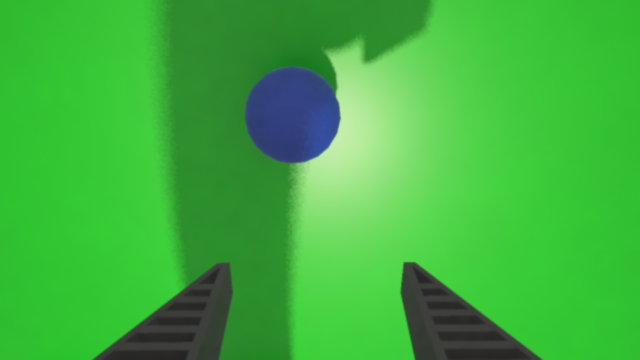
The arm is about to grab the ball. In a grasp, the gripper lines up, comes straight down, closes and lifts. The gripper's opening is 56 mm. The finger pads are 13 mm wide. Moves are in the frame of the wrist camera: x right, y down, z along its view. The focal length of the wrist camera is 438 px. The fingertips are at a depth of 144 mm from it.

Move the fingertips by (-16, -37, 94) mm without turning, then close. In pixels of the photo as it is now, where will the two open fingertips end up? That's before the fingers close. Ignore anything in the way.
(237, 171) and (340, 171)

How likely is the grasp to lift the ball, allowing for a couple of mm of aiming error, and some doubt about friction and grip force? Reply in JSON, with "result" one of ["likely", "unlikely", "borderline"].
{"result": "unlikely"}

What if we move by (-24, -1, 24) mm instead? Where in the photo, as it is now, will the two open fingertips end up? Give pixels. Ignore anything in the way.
(181, 261) and (328, 260)

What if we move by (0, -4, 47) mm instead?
(252, 243) and (380, 243)

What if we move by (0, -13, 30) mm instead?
(246, 227) and (387, 227)

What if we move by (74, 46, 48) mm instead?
(423, 359) and (551, 358)

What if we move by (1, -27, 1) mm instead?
(234, 194) and (404, 194)

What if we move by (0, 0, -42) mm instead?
(195, 317) and (434, 316)

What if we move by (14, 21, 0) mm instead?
(274, 341) and (444, 340)

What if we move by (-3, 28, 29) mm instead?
(239, 331) and (381, 330)
